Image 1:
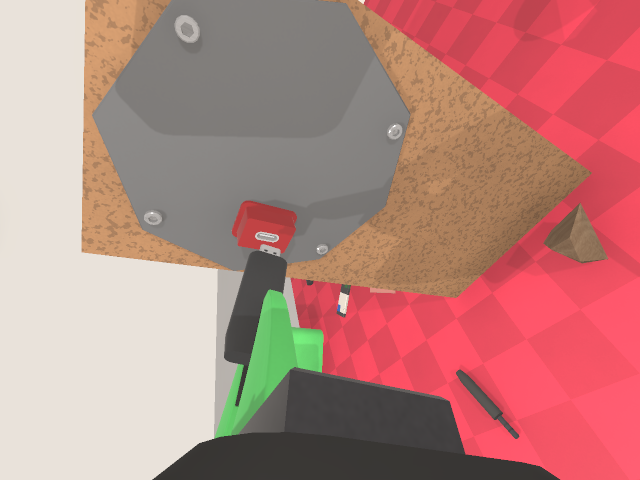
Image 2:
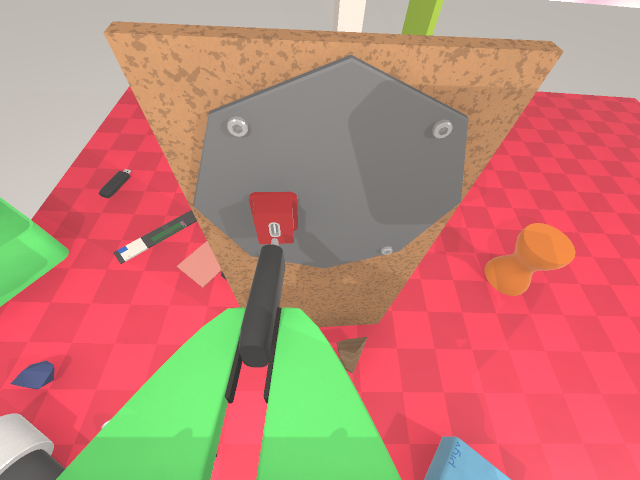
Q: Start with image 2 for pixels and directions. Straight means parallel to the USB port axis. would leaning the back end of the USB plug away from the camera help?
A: yes
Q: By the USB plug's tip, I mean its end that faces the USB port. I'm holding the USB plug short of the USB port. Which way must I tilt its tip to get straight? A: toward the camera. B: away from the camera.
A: A
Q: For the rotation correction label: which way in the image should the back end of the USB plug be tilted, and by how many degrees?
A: Right, 6.7°
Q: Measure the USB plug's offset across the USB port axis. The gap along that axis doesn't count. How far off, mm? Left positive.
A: -0.6 mm
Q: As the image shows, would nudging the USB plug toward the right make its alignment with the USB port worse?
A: Yes
